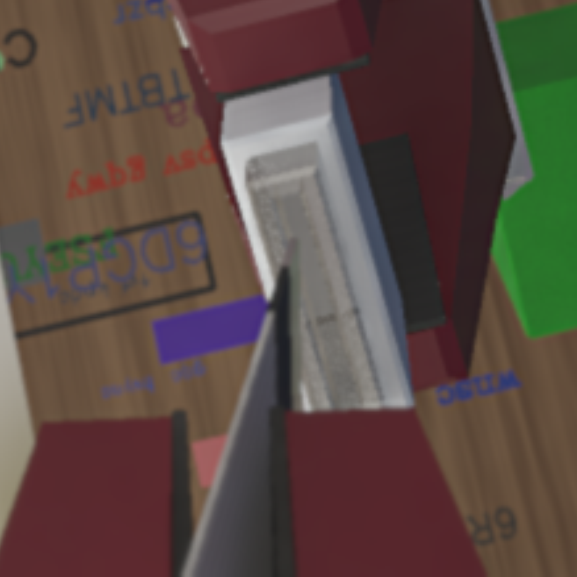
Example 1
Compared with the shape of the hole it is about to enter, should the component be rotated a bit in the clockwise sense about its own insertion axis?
No
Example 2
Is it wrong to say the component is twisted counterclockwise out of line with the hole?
Yes
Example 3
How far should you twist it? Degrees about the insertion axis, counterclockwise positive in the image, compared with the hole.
+14.1
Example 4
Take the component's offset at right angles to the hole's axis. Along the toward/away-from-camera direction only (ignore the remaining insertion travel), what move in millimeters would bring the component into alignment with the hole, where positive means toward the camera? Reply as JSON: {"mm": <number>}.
{"mm": -5}
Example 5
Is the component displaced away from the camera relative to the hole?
No
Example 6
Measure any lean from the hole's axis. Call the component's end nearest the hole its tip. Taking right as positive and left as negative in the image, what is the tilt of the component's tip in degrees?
7.6°
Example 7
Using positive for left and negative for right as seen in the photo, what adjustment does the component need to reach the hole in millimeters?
-2 mm
